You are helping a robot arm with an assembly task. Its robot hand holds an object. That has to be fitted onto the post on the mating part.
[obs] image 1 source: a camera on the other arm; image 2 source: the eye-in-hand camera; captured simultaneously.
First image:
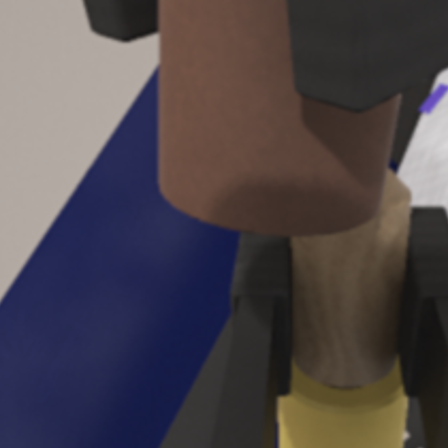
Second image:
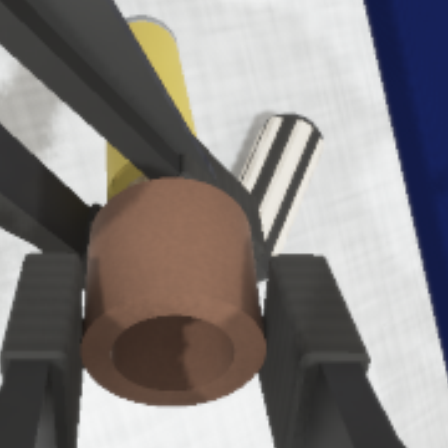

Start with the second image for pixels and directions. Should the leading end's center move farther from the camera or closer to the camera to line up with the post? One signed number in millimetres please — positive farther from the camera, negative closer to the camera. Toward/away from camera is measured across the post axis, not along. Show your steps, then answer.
The second image: leading end at [169, 240], post at [171, 303]
The first image: leading end at [271, 191], post at [351, 174]
Let g be the gap along the axis, d the offset away from the second image's camera, and s the offset to the right in the second image
s ≈ 0.9 mm
In the second image it looks -8.5 mm out along the axis: 0.68 g + 0.73 d = -8.5
In the first image it looks -1.9 mm out along the axis: 0.94 g + 0.28 d + 0.18 s = -1.9
Solving: g = 1.8 mm, d = -13.3 mm
Answer: 13.3
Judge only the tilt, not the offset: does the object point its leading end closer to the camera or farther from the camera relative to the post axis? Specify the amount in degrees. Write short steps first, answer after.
If it were straight, the object would be seen about 38° from end-on
It's seen about 43° from end-on
Its back end leans 43 - 38 = 5° farther from the camera, so its leading end points closer to the camera
Answer: Closer, 5°
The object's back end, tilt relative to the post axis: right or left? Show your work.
Leading end at [169, 240]
10 mm back along its center line: [171, 294]
If it were straight, that would be at [176, 289]
The difference has a component of 6.0 px left
At about 7.92 px/mm, that's 6.0 / 7.92 = 0.8 mm
Its back end leans asin(0.8 / 10) = 5° that way, so its leading end points right
Answer: Left
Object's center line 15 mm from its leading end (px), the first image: [286, 31]
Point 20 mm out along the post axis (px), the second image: [184, 406]
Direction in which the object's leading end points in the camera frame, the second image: [0.02, -0.76, 0.65]
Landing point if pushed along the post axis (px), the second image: [168, 232]
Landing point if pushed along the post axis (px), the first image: [272, 208]
